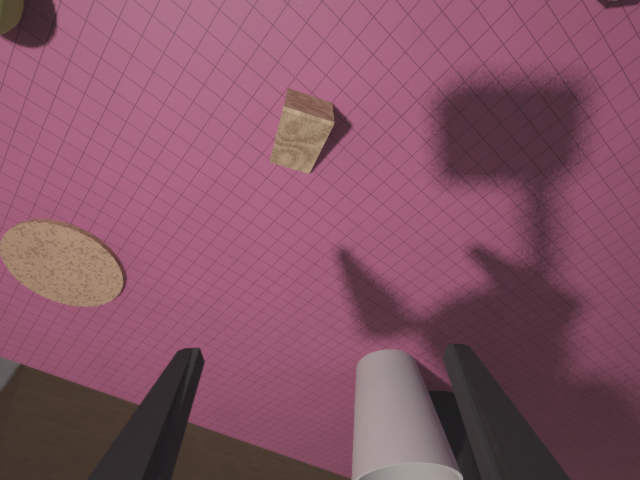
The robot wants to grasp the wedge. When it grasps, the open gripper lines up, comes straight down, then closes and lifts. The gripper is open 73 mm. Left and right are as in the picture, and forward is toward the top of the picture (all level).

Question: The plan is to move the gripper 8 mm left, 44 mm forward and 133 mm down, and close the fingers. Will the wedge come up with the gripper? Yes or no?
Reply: No

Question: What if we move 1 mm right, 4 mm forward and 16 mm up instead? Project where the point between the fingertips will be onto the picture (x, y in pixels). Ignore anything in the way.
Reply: (328, 394)

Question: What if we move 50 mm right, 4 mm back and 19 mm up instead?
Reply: (509, 423)
